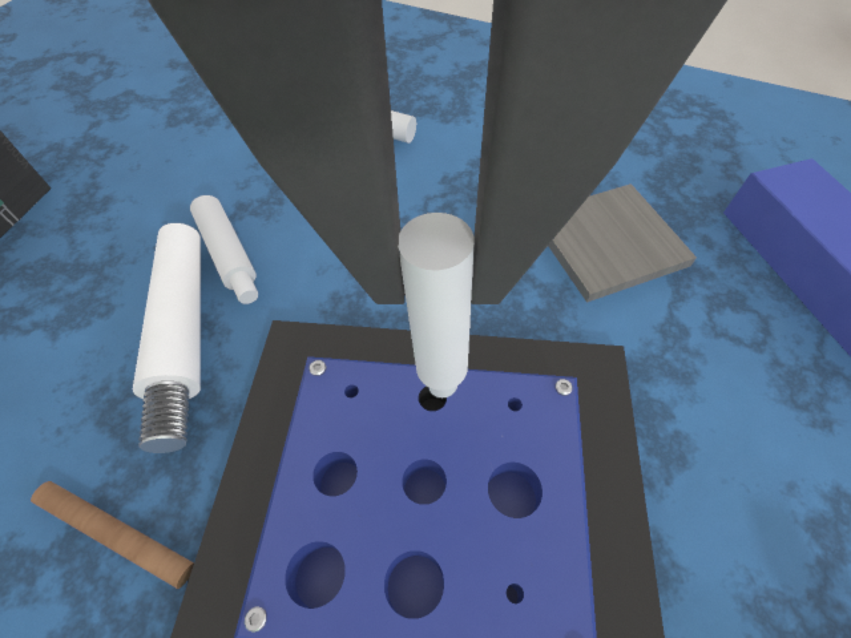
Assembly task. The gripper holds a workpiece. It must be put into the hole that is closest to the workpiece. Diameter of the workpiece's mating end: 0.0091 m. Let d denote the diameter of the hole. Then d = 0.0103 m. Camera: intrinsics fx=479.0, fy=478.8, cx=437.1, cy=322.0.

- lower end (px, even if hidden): (442, 384)
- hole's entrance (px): (432, 397)
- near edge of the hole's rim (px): (432, 411)
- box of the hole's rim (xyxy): [418, 384, 447, 411]
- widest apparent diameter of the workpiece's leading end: 27 px
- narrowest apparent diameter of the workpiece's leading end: 25 px
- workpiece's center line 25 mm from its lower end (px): (440, 345)
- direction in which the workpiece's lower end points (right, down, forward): [0.03, 0.53, 0.85]
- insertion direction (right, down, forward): [0.00, 0.54, 0.84]
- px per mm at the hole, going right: 2.8
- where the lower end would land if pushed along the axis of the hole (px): (442, 410)
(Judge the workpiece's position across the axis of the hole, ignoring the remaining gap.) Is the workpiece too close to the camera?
Yes.
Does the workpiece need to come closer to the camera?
No.
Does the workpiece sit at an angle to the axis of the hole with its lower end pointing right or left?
right
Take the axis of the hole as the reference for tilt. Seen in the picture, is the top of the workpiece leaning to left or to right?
left
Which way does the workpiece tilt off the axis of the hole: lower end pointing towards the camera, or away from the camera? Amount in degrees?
0°
